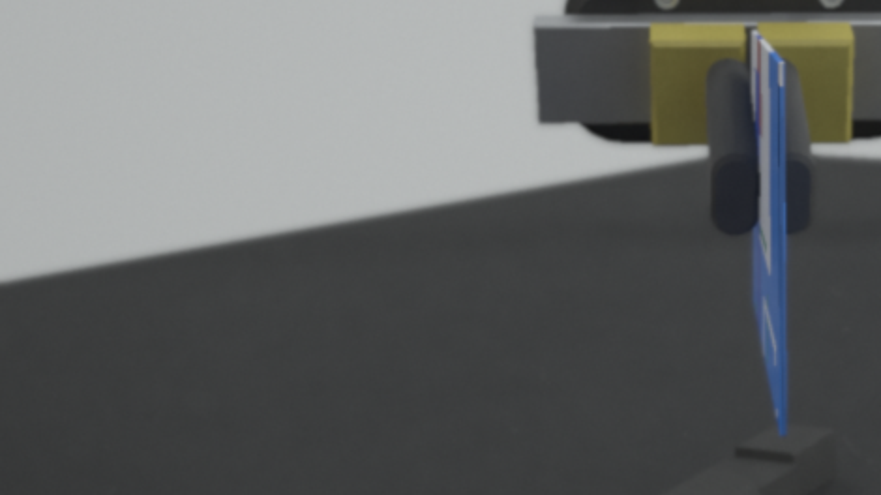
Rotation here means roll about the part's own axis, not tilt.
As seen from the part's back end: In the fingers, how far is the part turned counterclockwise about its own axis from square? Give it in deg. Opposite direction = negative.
0

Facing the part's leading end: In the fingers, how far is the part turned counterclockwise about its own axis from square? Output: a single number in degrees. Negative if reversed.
0
